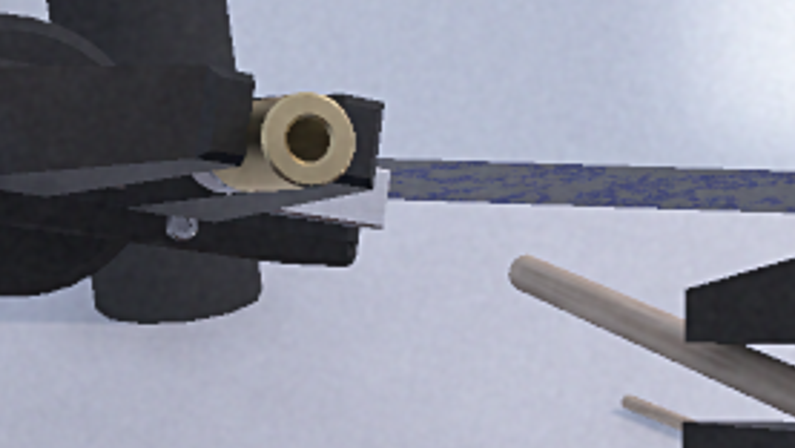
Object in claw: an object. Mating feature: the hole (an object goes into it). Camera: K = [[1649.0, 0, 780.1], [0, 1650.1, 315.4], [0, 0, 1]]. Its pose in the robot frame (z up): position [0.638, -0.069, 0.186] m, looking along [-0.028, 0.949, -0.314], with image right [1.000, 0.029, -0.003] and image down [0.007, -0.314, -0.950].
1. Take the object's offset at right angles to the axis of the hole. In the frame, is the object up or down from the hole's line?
It's down from the line in the frame.

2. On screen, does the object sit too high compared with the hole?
No

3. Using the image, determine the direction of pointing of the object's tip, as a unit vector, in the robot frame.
[-0.60, 0.80, -0.04]

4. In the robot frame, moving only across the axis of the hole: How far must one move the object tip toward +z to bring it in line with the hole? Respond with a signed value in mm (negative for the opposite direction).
19.3

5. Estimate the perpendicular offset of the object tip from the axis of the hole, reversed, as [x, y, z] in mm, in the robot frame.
[-21.3, -11.8, 19.3]

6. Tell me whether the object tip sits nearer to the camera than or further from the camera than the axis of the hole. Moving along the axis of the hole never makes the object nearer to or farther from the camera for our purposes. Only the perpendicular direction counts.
further

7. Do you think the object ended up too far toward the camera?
No

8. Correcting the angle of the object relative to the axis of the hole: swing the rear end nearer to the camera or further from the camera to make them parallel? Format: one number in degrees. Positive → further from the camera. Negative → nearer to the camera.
1

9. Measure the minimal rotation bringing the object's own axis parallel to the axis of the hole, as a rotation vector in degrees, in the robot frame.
[-8, -6, 2]

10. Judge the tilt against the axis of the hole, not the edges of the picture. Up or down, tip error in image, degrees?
Up 10°

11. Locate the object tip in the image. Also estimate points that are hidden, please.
(524,272)

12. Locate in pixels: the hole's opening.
(310,139)

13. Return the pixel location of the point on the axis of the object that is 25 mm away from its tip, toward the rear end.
(624,316)

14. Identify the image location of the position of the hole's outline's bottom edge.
(311,162)

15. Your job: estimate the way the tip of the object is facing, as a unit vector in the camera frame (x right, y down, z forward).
[-0.57, -0.22, 0.79]

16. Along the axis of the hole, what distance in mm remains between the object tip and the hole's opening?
0.5 mm

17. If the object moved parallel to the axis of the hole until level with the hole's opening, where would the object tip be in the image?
(522,272)
